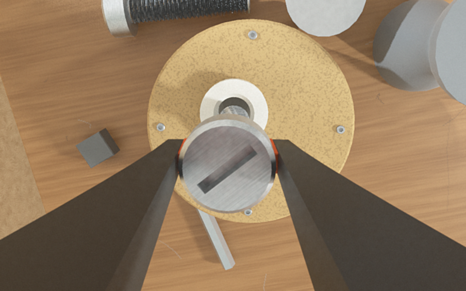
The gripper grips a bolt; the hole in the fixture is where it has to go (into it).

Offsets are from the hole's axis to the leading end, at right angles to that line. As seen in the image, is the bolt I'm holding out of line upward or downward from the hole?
downward
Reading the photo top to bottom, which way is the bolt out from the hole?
Toward the bottom
